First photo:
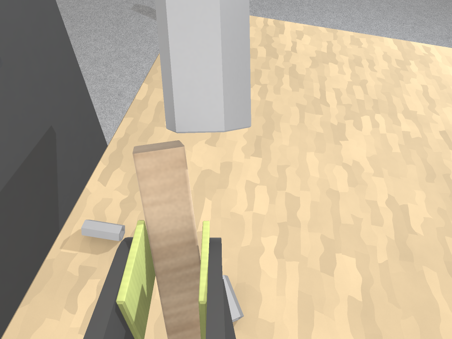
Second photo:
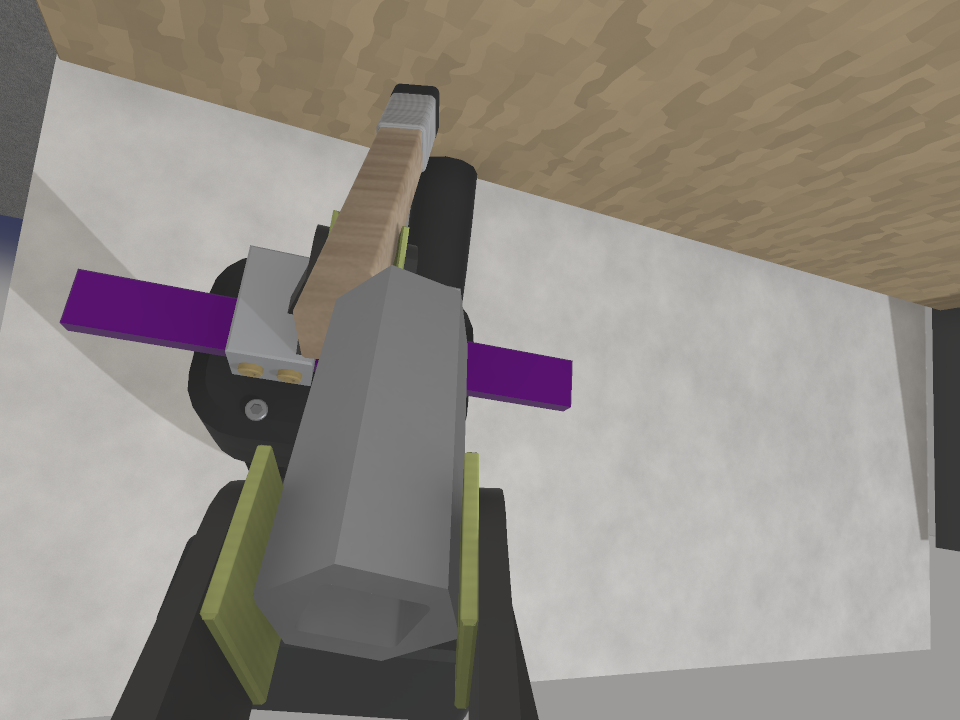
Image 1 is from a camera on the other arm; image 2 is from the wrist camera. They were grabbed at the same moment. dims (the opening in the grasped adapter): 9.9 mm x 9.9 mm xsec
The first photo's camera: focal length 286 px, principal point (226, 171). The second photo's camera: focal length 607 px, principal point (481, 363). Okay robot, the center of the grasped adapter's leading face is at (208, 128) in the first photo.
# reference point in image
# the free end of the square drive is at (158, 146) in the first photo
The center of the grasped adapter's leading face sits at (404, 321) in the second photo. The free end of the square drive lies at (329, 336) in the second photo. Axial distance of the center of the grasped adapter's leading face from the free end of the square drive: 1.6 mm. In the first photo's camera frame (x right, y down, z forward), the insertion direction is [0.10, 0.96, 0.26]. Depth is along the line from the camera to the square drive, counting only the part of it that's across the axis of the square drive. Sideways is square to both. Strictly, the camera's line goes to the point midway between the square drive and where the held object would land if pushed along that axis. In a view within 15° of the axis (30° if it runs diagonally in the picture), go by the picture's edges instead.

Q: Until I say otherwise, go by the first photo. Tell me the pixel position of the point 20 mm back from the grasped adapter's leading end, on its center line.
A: (202, 31)
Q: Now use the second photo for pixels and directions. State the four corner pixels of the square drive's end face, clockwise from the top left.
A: (292, 308), (358, 313), (364, 362), (302, 357)
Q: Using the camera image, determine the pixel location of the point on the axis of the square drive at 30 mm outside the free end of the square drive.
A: (262, 511)
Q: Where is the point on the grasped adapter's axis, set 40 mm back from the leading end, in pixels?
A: (363, 601)
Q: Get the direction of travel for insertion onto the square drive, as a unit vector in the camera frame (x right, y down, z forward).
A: [0.07, -0.68, 0.73]
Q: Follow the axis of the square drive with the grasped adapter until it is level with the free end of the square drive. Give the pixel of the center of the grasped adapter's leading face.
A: (406, 314)
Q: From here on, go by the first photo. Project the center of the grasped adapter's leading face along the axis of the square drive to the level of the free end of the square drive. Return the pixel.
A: (208, 135)
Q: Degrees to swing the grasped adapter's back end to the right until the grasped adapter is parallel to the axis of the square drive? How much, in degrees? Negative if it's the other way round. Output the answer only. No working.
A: -3.7
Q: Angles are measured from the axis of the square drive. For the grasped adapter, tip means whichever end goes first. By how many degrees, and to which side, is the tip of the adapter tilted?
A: 3.7° to the left
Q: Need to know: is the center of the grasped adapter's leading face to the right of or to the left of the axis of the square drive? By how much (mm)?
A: right, 11 mm
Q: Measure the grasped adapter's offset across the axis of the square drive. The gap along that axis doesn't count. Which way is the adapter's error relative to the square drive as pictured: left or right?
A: Right
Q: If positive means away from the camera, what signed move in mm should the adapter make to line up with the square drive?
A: -7 mm
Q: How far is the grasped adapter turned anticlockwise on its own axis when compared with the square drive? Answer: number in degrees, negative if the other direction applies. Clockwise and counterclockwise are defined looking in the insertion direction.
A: -22.5
